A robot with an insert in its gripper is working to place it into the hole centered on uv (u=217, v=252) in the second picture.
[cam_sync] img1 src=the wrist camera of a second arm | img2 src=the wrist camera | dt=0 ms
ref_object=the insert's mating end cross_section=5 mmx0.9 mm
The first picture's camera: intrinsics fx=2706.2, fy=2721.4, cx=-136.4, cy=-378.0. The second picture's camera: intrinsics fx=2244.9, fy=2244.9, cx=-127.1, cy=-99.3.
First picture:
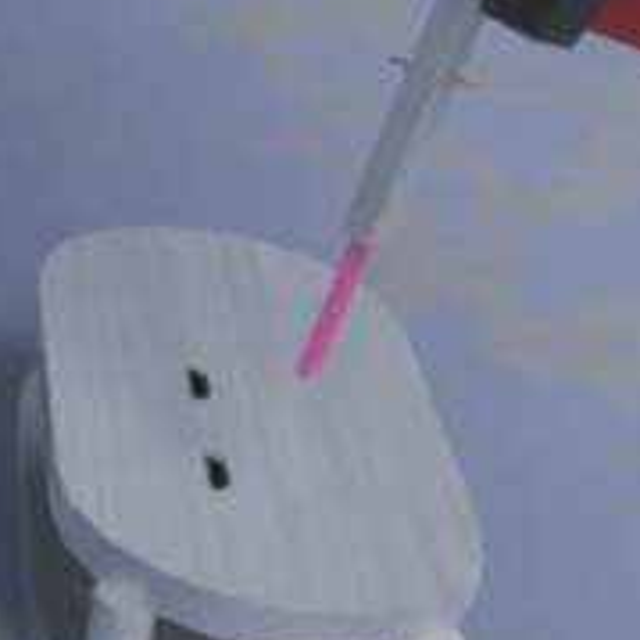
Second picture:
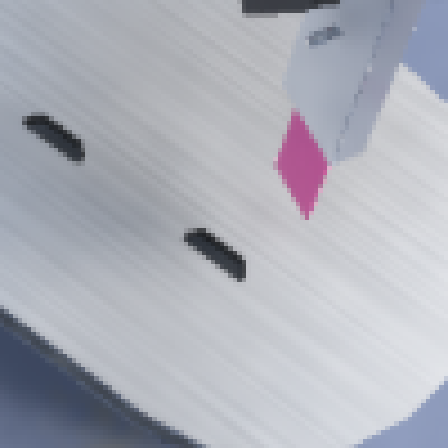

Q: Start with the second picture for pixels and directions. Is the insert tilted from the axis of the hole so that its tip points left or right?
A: left
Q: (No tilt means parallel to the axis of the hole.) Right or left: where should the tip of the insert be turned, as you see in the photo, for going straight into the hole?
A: right
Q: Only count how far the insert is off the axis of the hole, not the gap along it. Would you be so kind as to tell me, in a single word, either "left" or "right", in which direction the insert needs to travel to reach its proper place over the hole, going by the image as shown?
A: left
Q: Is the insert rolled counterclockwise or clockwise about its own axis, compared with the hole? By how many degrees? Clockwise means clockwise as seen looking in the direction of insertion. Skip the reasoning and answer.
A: 29 degrees clockwise
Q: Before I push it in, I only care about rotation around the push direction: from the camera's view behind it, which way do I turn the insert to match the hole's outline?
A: Counterclockwise
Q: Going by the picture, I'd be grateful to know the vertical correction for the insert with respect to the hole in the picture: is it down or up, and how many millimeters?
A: Down, 3.0 mm
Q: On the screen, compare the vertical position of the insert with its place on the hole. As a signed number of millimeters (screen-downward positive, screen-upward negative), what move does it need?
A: +3.0 mm
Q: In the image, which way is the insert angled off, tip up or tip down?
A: Tip down
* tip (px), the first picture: (307, 373)
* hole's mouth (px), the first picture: (217, 472)
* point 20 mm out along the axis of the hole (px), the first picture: (255, 249)
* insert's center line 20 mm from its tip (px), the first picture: (401, 149)
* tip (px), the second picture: (295, 191)
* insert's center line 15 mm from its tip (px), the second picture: (328, 101)
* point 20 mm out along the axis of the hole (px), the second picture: (239, 213)
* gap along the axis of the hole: 10.9 mm
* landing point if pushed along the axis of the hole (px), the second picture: (280, 213)
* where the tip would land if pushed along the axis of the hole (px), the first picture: (286, 495)
